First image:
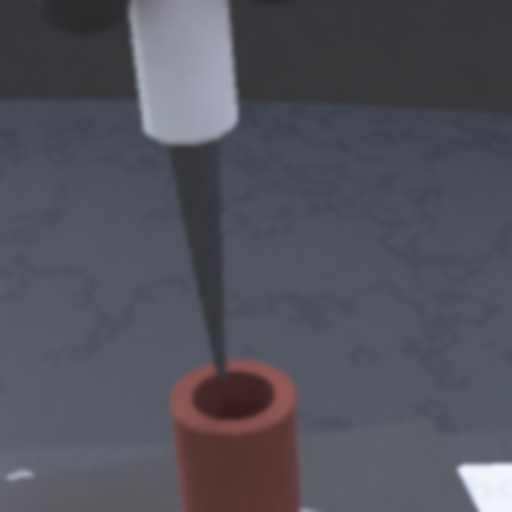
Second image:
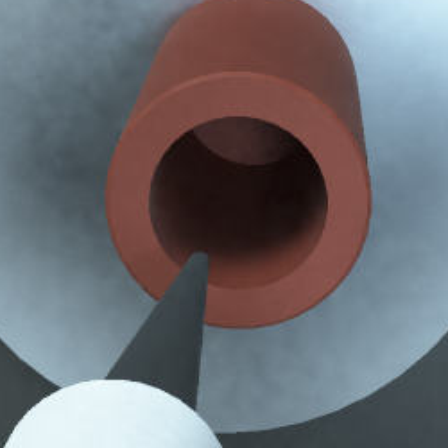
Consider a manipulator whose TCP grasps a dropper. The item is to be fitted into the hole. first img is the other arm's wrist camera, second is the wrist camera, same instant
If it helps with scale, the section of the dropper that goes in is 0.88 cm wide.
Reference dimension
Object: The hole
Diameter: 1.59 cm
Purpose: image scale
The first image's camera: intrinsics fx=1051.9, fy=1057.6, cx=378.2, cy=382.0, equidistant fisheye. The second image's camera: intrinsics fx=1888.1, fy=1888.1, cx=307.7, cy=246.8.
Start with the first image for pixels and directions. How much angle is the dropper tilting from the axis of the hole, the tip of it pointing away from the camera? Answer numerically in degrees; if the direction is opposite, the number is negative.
1

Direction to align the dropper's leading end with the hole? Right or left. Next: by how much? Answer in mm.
1.8 mm right

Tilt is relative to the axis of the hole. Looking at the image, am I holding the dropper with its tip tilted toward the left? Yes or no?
No

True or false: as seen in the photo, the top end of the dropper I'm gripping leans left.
True

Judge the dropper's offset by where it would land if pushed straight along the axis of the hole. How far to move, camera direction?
4.1 mm away from the camera.

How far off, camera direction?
4.1 mm too close to the camera.
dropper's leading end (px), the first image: [222, 377]
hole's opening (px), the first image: [233, 395]
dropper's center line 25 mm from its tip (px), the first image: [206, 254]
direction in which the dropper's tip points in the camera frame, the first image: [0.02, 0.80, 0.59]
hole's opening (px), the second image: [238, 204]
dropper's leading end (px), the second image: [199, 261]
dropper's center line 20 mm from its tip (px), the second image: [171, 338]
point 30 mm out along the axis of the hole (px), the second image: [223, 309]
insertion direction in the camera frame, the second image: [0.00, -0.28, 0.96]
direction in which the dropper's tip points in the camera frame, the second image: [0.05, -0.28, 0.96]
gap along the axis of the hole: 6.9 mm
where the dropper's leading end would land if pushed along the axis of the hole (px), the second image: [203, 239]
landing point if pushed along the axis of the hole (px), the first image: [224, 409]

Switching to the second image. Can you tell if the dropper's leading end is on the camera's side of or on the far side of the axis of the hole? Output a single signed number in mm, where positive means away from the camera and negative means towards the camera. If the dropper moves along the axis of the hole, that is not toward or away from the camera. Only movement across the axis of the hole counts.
3.7

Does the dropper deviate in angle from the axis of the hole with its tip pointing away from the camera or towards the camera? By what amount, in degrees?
1 degree towards
